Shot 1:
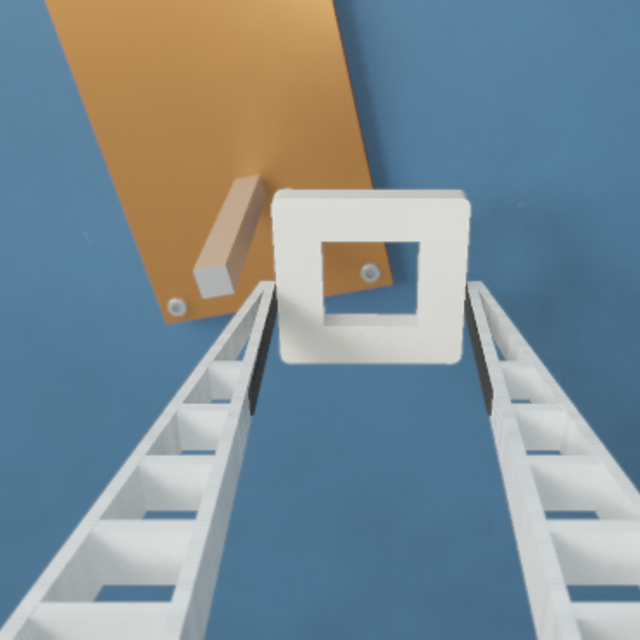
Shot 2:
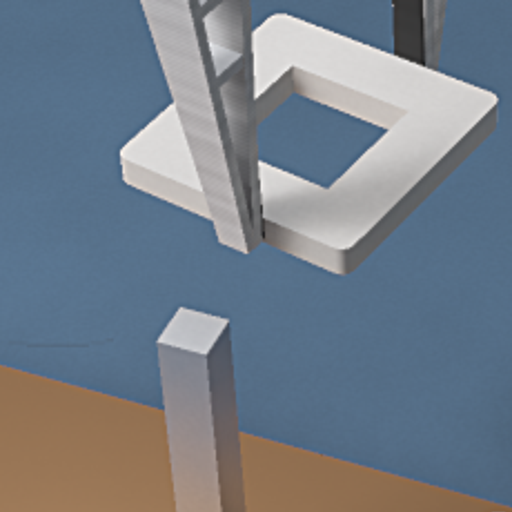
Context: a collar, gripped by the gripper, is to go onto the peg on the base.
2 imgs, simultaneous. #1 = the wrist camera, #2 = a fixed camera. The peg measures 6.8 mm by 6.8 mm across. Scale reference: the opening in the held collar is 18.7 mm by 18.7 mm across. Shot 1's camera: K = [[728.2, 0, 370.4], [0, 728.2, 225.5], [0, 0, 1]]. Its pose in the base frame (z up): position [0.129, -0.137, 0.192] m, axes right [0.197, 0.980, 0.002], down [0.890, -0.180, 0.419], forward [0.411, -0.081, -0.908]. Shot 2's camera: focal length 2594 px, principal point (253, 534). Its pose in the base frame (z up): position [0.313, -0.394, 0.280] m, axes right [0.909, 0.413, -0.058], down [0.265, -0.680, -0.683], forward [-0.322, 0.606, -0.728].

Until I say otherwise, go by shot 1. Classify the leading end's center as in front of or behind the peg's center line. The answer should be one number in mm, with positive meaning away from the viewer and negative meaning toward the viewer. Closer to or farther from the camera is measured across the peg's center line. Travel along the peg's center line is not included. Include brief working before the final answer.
Shot 1: leading end at (370, 274), peg at (213, 281)
Shot 2: leading end at (311, 152), peg at (193, 330)
Let g be the gap along the axis, d the offset away from shot 1's camera, and s the offset to the right in shot 1
s ≈ 30.6 mm
In shot 1 it looks -12.0 mm out along the axis: 0.52 g + 0.84 d - 0.16 s = -12.0
In shot 2 it looks 21.7 mm out along the axis: 0.74 g - 0.54 d + 0.4 s = 21.7
Solving: g = 4.6 mm, d = -11.3 mm
So: -11.3
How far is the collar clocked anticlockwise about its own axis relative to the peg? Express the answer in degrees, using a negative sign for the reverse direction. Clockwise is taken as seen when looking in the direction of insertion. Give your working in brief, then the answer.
Across its leading end, its midline runs from (279, 273) to (462, 274)
Matched to the peg, that would run from (281, 289) to (461, 258)
So it's rolled about 11° clockwise
So: -11
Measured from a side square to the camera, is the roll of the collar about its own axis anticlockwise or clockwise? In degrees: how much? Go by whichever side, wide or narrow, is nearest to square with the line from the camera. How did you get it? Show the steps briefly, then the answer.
Across its leading end, its midline runs from (279, 273) to (462, 274)
Square to the camera, that would run from (279, 273) to (462, 274)
So it's rolled about 0°
So: 0°
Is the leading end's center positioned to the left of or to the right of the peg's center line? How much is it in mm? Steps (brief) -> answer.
Leading end at (370, 274), peg at (213, 281)
Gap along the axis ≈ 4.6 mm
Pushed straight on, it lands at (370, 263)
Its miss has a component of 150.3 px to the right
Scale that way ≈ 4.91 px/mm
Offset = 150.3 / 4.91 = 30.6 mm
So: 30.6 mm right
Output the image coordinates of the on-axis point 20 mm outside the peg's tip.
(192, 335)
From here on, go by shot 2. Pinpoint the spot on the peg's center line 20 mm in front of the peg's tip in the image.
(180, 207)
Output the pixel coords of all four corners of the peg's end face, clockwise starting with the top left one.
(180, 307), (229, 320), (206, 354), (156, 341)
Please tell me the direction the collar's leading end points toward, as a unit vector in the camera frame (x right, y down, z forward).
[0.06, 0.68, 0.73]
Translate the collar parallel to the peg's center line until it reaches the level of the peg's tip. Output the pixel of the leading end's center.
(312, 179)
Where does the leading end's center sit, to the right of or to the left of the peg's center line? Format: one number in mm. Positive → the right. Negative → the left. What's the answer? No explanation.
16.8
